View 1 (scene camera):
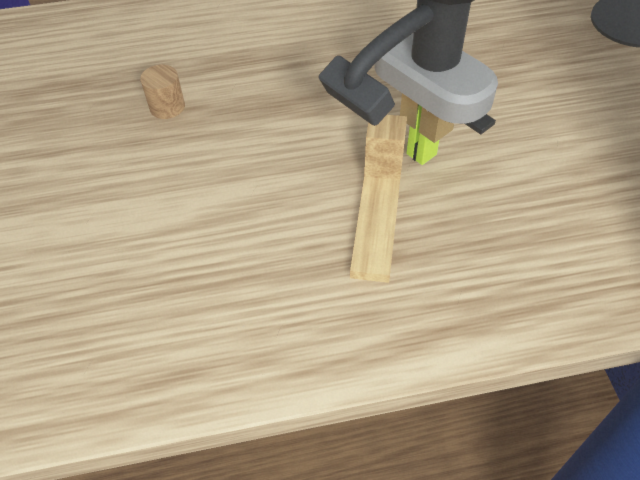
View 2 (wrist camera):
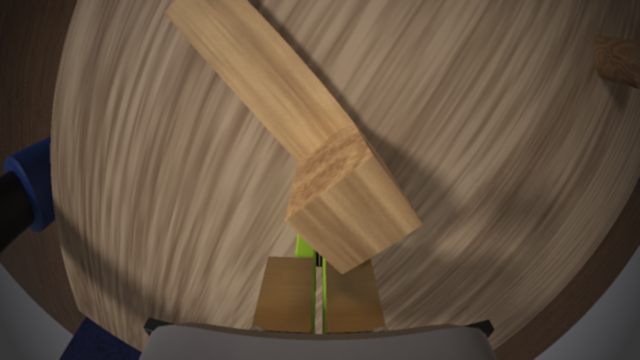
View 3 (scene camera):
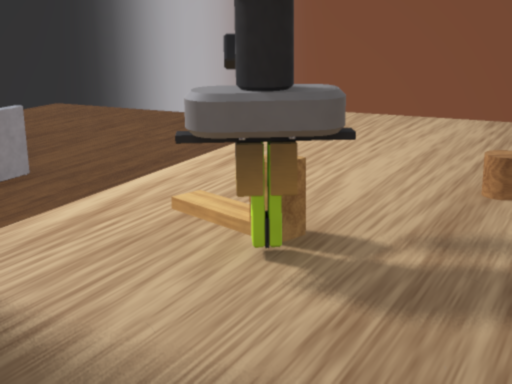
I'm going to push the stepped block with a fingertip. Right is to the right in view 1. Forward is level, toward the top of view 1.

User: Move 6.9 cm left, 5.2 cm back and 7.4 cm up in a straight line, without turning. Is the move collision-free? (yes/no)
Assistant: no
